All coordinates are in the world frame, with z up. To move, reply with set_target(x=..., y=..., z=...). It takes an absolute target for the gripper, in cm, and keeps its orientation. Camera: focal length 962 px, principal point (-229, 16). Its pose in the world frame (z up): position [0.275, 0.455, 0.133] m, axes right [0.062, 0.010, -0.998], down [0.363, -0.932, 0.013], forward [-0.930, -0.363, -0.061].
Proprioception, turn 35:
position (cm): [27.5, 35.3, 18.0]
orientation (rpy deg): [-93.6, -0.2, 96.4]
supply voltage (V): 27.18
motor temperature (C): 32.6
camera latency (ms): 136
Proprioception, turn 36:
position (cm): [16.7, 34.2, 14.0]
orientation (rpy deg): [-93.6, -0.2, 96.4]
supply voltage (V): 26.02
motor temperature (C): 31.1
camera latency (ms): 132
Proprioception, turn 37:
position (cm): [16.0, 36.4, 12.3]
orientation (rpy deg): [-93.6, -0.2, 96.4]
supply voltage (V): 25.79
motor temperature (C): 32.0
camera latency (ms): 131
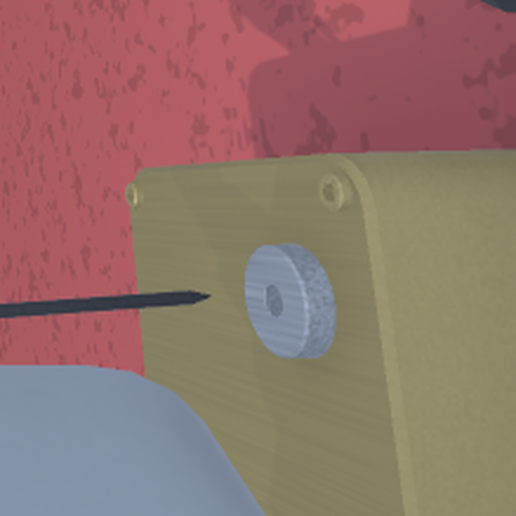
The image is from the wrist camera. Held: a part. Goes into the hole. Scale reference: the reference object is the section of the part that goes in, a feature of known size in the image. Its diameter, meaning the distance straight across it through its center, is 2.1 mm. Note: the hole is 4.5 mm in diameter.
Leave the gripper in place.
set_target(x=16.0, y=36.4, z=12.3)
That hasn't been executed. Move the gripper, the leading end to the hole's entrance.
set_target(x=16.1, y=36.4, z=11.4)
